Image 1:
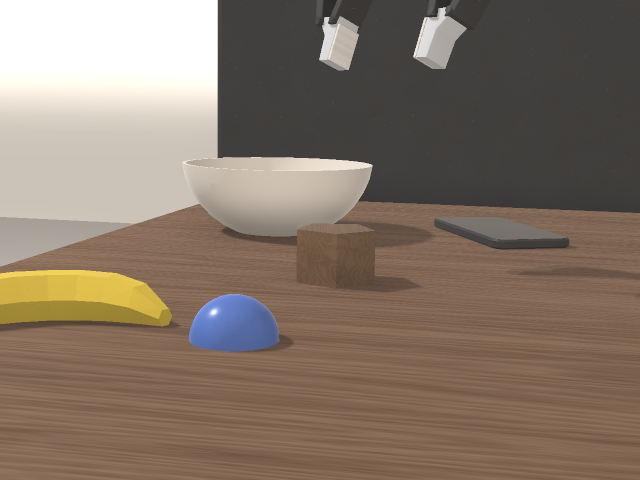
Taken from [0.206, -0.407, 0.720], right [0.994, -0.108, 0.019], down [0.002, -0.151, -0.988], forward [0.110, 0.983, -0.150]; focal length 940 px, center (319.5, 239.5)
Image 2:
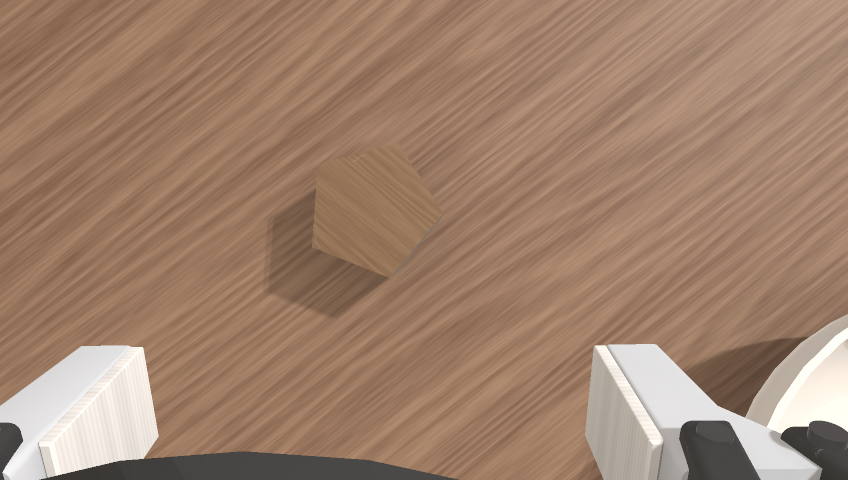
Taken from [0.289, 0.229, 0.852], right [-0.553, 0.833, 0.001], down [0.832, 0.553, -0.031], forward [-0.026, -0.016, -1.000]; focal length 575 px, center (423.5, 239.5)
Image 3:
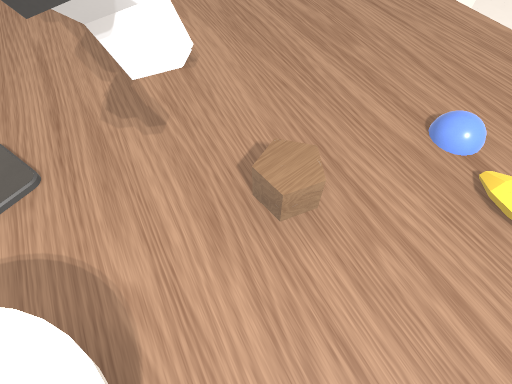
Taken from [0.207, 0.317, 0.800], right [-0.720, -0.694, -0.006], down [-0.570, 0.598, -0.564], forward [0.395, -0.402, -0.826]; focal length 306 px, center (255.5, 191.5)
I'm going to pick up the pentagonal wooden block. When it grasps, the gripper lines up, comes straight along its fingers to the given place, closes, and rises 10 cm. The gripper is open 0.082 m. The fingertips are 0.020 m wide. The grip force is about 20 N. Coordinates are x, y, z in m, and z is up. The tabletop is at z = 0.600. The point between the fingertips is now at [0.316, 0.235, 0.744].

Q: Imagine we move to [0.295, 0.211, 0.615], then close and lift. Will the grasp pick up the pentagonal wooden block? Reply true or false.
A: true
